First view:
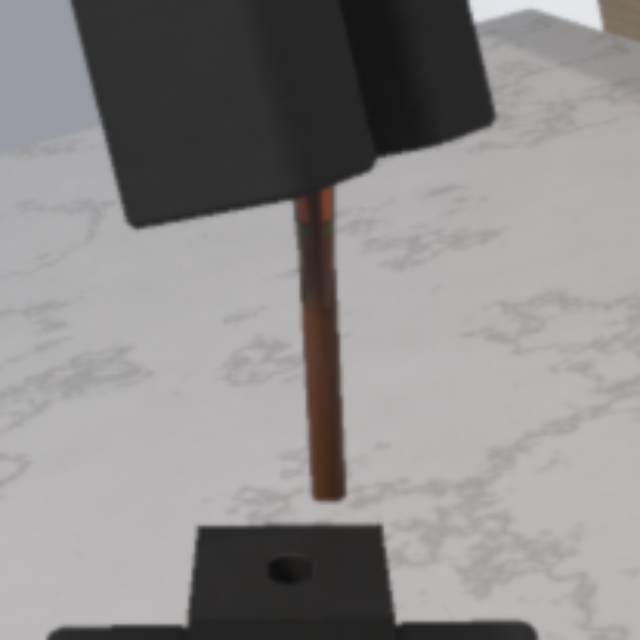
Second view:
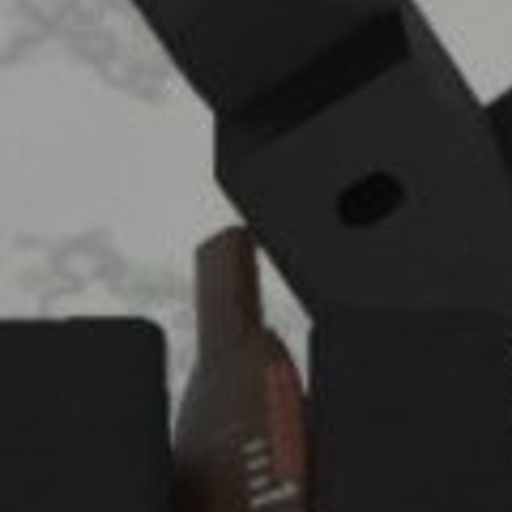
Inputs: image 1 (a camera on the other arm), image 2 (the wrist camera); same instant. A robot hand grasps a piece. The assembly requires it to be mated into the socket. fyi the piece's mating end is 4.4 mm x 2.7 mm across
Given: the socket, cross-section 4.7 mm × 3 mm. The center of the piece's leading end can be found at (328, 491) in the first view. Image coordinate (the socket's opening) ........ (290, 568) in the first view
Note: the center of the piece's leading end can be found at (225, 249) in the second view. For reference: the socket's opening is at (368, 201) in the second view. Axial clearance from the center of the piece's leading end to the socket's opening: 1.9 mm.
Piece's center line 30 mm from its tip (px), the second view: (241, 483)

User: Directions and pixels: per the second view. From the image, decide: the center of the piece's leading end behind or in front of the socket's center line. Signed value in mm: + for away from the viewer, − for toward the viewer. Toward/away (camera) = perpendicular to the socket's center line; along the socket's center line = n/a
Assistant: 1.7

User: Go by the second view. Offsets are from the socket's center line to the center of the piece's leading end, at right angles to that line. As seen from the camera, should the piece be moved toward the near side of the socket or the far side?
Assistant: near

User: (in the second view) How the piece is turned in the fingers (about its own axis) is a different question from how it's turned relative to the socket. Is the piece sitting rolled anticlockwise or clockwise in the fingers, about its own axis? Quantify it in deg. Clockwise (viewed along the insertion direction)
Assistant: Anticlockwise, 31 deg
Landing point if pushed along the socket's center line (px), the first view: (329, 515)
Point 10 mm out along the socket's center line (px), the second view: (378, 261)
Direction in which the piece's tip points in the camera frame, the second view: [-0.03, -0.23, 0.97]
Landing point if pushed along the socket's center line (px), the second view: (224, 238)
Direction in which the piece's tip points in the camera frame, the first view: [0.06, 0.97, 0.22]

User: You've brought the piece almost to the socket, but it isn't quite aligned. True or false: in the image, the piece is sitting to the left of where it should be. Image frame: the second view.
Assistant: True

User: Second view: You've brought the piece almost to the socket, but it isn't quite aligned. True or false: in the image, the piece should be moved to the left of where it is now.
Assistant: False

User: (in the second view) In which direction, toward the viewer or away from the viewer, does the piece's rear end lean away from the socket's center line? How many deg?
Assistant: Away, 2 deg

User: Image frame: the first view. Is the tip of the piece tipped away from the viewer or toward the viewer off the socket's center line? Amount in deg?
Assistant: 0 deg
